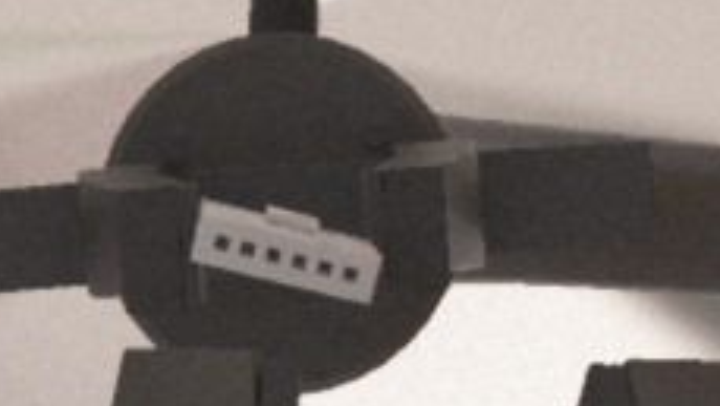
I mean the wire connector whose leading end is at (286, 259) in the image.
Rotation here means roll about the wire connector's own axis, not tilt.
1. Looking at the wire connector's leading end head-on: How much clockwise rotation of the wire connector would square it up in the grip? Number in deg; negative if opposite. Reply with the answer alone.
-19
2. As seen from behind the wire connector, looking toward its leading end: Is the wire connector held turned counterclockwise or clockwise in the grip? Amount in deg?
Counterclockwise, 19 degrees
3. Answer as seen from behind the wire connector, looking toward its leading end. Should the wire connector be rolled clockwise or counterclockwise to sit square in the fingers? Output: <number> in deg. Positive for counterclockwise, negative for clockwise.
-19
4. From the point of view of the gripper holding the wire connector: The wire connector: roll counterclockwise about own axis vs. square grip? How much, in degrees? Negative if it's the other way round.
+19
